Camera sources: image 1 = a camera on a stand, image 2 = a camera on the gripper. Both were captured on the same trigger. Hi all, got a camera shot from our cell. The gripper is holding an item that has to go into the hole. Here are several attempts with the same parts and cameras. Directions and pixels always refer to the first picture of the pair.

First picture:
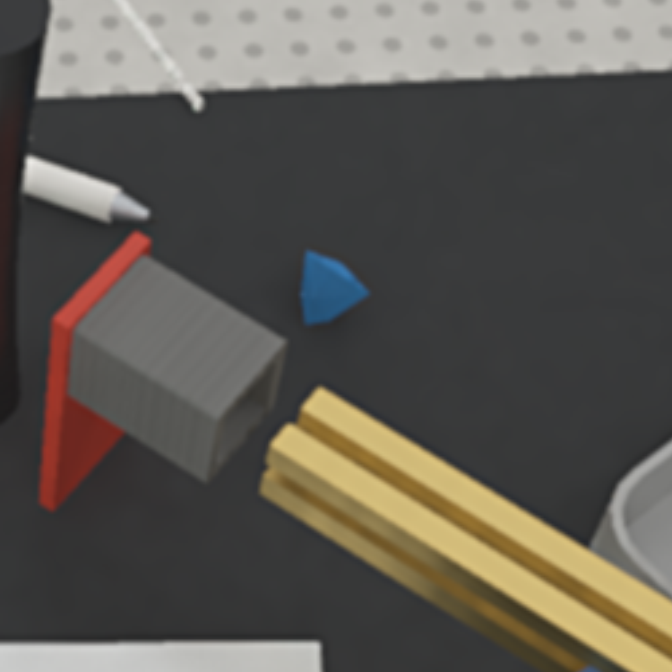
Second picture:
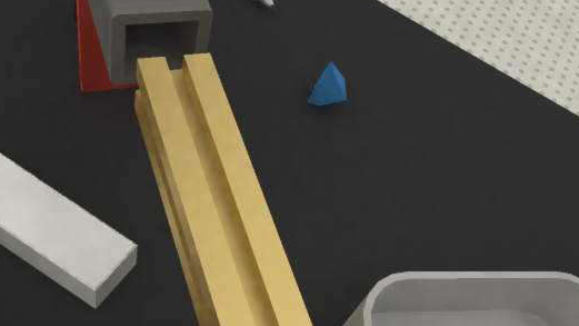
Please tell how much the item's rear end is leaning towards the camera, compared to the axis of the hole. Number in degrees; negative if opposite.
0
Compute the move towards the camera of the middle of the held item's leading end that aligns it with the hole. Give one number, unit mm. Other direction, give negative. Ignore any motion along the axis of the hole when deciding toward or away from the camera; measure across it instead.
0
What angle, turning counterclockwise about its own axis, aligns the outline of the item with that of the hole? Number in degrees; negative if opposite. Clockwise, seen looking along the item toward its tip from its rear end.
0
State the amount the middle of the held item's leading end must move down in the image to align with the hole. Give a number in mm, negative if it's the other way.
0

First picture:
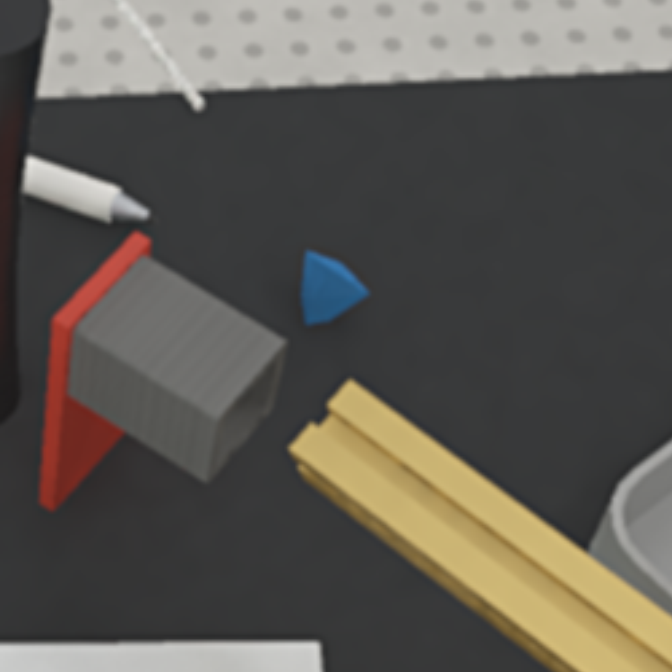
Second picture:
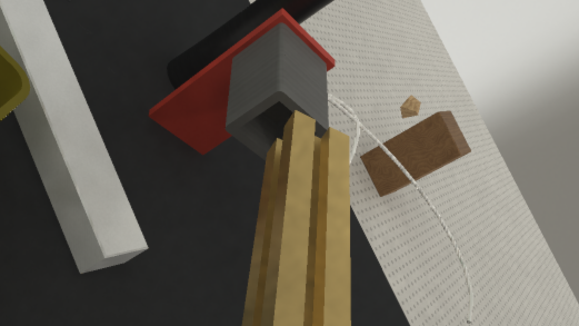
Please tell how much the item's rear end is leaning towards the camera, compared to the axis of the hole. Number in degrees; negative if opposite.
7
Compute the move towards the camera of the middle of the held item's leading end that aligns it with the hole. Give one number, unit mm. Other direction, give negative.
-17
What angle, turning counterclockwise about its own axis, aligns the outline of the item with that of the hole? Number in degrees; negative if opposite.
-21
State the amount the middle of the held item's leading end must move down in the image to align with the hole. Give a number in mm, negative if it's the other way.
6

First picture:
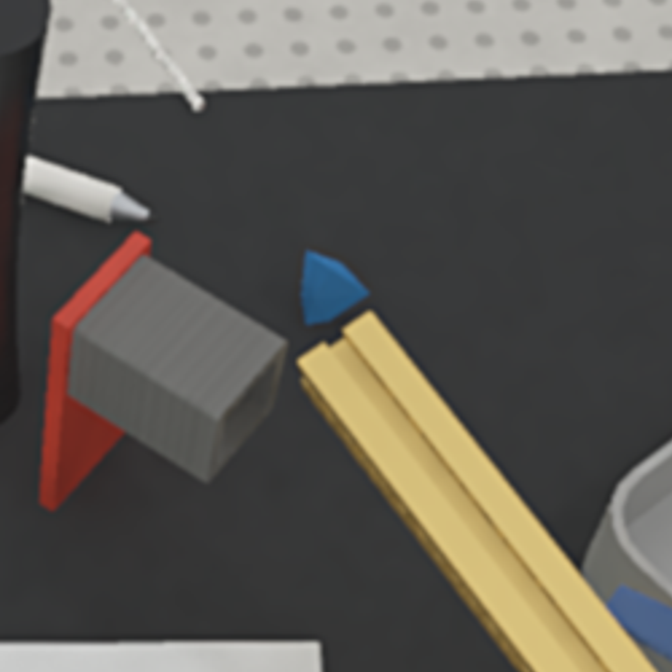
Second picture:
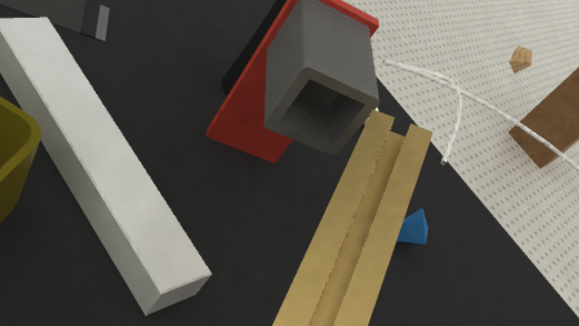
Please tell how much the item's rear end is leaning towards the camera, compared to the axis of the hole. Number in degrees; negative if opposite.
6
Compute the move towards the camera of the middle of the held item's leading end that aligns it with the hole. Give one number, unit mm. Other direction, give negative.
7
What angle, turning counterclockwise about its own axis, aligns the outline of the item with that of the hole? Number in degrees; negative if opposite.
-20
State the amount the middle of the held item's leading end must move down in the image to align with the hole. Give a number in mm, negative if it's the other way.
23

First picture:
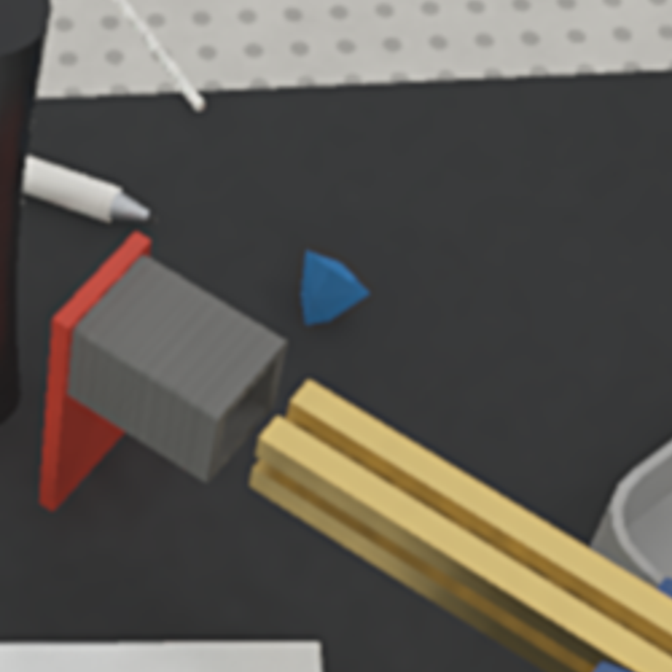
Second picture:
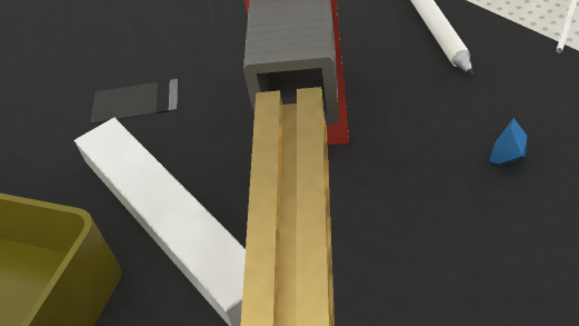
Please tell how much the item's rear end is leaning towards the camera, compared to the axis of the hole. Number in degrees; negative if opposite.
0
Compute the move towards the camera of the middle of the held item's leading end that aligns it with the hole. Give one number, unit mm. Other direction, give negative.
0
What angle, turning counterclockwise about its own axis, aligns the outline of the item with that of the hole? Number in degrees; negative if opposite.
0
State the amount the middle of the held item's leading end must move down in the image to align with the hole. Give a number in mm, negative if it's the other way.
0
